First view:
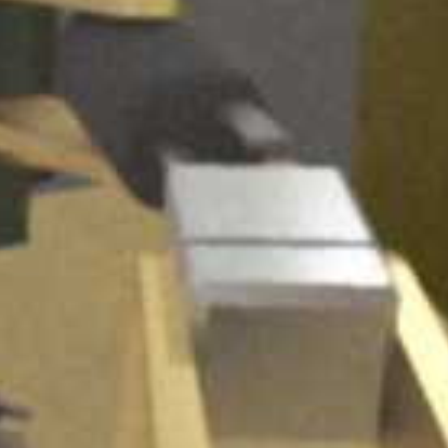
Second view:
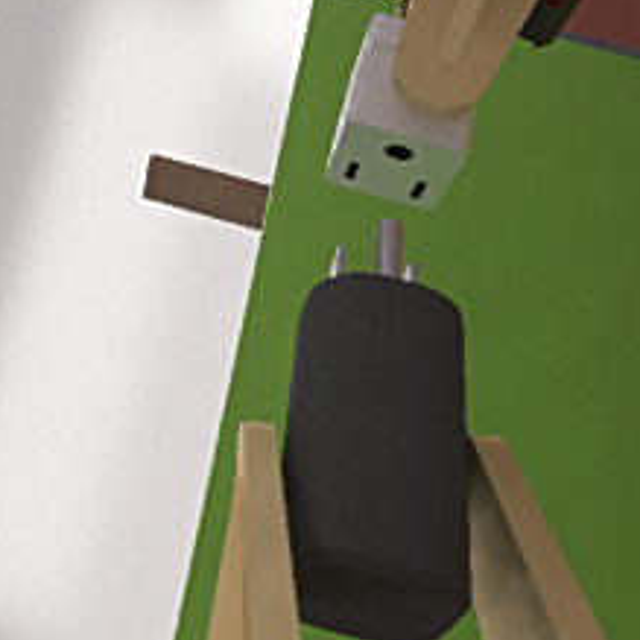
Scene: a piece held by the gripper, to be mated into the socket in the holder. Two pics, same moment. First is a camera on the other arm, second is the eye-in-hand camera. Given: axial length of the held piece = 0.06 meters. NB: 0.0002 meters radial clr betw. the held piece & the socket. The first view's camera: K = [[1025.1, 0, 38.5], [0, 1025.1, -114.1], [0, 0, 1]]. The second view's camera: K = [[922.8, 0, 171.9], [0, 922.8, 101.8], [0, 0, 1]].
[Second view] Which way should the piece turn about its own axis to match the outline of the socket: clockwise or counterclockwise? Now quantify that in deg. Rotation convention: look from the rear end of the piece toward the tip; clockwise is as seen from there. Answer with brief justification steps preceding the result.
Across its tip, its midline runs from (341,237) to (421,255)
Matched to the socket, that would run from (341,237) to (421,255)
So it's rolled about 0°
Answer: 0°

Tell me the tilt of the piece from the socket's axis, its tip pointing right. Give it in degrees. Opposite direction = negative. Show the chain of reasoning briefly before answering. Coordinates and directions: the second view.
Tip at (381,246)
50 mm back along its center line: (367,532)
If it were straight, that would be at (316,545)
The difference has a component of 45.1 px right
At about 7.32 px/mm, that's 45.1 / 7.32 = 6.2 mm
Its rear end leans asin(6.2 / 50) = 7° that way, so its tip points left
Answer: -7

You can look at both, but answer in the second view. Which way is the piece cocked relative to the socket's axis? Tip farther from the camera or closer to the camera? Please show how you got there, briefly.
If it were straight, the piece would be seen about 64° from end-on
It's seen about 51° from end-on
Its rear end leans 64 - 51 = 13° closer to the camera, so its tip points farther from the camera
Answer: farther

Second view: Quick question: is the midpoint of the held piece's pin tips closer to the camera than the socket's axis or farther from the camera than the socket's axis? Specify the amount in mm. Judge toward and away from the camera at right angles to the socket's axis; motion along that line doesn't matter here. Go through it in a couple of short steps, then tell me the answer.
The second view: tip at (381,246), socket at (391,167)
The first view: tip at (236,185), socket at (250,236)
Let g be the gap along the axis, d the offset away from the second view's camera, and s the offset to the right in the second view
s ≈ 1.3 mm
In the second view it looks 13.8 mm out along the axis: 0.86 g + 0.5 d = 13.8
In the first view it looks 0.3 mm across the axis (right is positive): 0.9 d - 0.44 s = 0.3
Solving: g = 15.5 mm, d = 1.0 mm
Answer: farther, 1.0 mm
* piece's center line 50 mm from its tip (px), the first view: (130,73)
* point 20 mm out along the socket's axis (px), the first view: (226,161)
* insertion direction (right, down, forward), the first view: [-0.02, 0.26, -0.97]
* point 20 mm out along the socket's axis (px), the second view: (369,265)
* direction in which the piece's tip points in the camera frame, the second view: [0.20, -0.67, 0.71]
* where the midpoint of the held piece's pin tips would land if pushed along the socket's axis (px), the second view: (397,172)
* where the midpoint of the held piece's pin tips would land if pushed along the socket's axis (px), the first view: (255,245)

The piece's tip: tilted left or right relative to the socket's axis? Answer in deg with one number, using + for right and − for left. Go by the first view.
16
